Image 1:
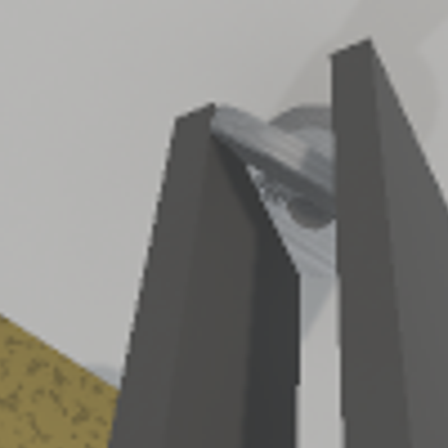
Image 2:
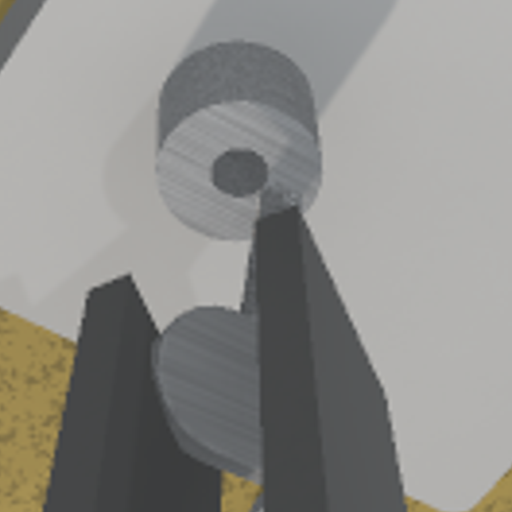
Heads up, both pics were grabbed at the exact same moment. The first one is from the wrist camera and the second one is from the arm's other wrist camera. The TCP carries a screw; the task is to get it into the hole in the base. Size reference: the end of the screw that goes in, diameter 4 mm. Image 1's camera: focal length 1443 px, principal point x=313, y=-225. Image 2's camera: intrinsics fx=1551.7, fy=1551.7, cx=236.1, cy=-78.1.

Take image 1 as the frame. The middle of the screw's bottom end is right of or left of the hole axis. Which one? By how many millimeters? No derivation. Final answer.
left, 4 mm
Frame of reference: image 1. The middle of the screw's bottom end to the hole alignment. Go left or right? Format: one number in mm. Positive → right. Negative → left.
+4
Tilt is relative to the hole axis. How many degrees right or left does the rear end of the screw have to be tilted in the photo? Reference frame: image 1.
7° left.
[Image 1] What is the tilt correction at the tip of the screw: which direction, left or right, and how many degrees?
Right, 7°
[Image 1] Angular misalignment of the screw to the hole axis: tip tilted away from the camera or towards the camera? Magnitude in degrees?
away, 20 degrees
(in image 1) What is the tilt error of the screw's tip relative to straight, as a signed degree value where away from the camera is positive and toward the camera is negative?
+20°
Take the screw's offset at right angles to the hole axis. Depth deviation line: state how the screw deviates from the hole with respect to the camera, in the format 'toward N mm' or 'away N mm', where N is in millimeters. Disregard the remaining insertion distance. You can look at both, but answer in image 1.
toward 2 mm
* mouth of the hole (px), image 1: x=313, y=203
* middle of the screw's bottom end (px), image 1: x=275, y=183
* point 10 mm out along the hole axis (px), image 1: x=310, y=235
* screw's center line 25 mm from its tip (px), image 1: x=312, y=166
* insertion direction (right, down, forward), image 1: [0.03, 0.01, 1.00]
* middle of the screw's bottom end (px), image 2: x=280, y=197
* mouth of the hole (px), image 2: x=239, y=173
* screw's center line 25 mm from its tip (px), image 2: x=241, y=464
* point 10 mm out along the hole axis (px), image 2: x=243, y=243
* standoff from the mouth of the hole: 1 mm
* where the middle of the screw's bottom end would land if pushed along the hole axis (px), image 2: x=280, y=192
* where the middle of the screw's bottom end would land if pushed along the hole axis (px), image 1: x=276, y=181
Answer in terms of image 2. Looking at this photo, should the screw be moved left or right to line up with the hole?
It should be moved left.
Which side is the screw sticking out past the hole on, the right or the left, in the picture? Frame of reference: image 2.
right
